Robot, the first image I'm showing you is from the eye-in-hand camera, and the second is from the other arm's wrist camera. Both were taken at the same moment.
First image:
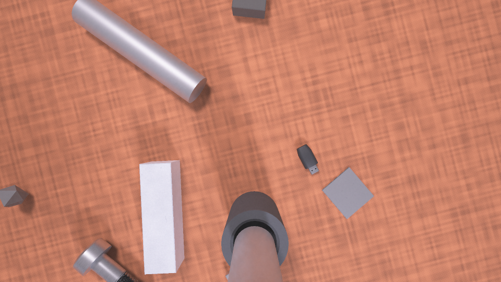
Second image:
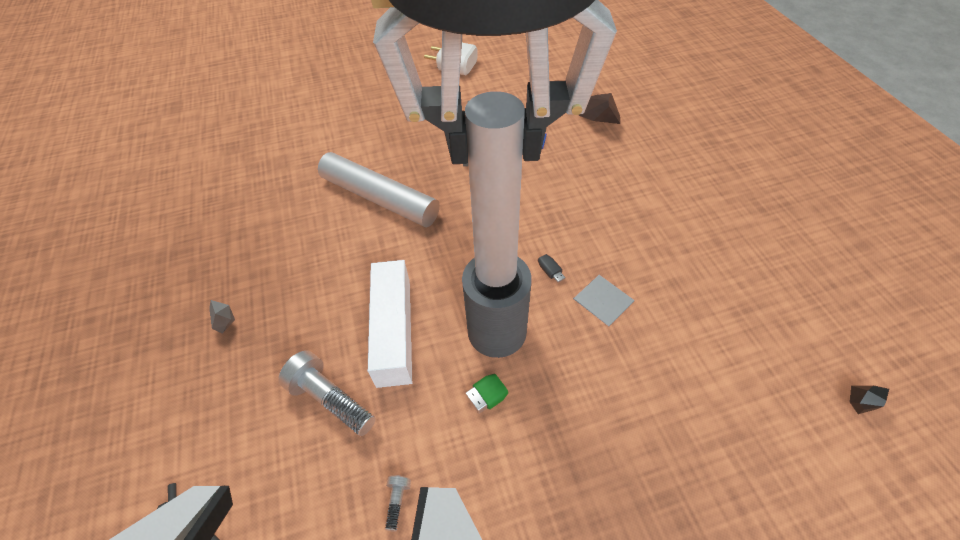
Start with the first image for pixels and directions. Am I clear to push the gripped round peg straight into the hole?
Yes. It's lined up and straight, so push it straight in.
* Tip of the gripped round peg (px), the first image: (254, 246)
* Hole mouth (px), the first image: (254, 243)
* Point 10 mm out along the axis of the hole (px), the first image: (255, 249)
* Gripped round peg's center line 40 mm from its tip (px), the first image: (255, 275)
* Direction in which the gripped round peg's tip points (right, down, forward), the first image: [0.00, 0.00, 1.00]
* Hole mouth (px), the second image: (496, 278)
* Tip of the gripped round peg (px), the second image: (496, 269)
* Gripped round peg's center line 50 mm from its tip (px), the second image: (495, 218)
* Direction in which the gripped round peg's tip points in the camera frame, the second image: [0.03, 0.58, 0.81]
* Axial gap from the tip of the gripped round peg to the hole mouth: 8 mm
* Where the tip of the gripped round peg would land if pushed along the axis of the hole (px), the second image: (496, 276)
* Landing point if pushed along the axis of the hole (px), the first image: (254, 242)
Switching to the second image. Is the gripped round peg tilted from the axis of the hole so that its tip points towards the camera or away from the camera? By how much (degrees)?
Towards, 0.1°
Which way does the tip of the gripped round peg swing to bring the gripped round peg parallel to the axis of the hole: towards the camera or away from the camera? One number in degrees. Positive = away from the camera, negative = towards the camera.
0.1
